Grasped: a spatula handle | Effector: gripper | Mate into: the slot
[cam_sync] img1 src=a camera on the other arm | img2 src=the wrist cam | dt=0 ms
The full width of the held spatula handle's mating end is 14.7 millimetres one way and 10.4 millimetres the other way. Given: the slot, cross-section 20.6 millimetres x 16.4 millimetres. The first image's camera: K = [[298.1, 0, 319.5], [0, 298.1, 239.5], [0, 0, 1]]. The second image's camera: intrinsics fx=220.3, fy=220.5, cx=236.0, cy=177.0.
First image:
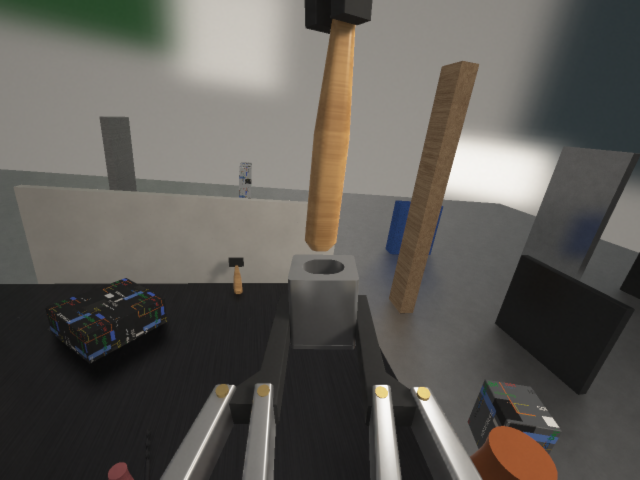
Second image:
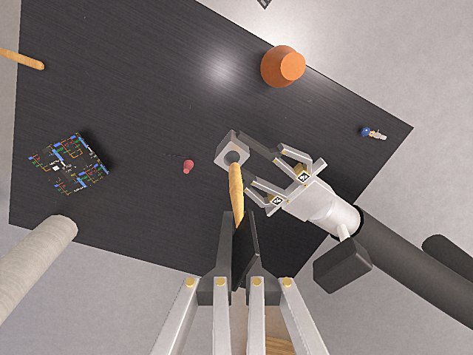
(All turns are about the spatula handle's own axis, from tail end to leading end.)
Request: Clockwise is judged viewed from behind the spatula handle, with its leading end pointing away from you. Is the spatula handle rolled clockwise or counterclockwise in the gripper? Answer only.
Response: Clockwise
